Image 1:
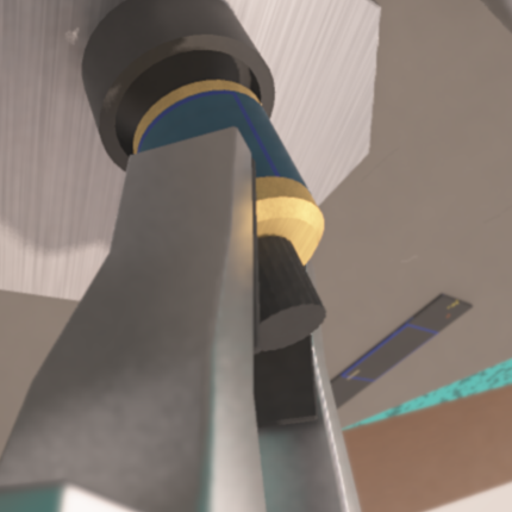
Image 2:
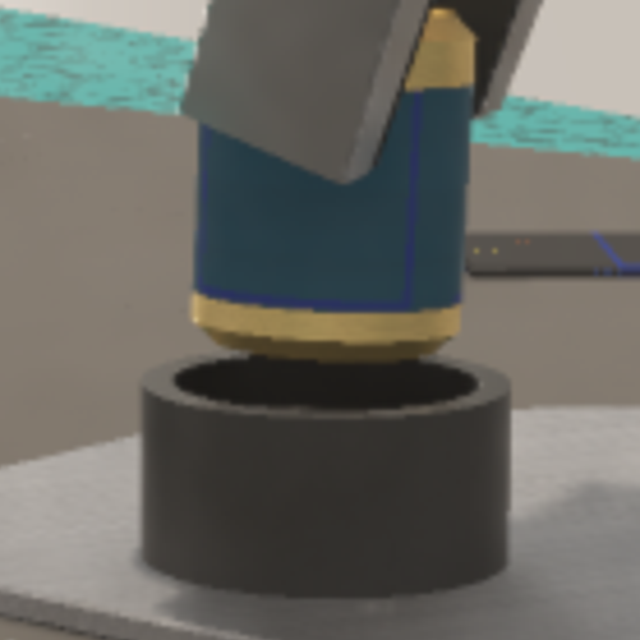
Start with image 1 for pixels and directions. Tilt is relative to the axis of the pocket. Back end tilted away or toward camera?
away

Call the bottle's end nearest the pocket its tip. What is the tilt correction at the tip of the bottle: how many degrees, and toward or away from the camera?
3.4° away from the camera

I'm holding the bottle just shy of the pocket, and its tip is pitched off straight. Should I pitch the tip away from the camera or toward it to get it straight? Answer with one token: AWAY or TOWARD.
AWAY
